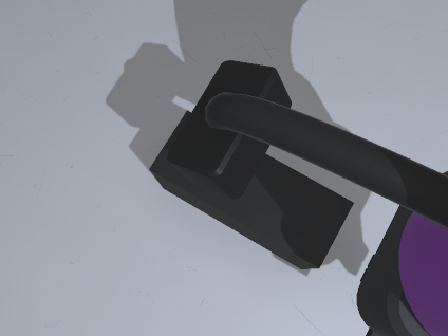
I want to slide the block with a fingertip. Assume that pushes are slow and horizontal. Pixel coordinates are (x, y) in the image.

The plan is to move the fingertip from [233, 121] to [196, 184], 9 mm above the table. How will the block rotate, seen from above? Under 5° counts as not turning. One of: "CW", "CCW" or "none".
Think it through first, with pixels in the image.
In the image, it goes mostly down.
The center of mass is at [247, 194]. Projected to the push's height, it's at [246, 200].
The push's line passes left of the center of mass.
Pushing down, left of the center of mass, turns it counterclockwise.
Answer: CCW
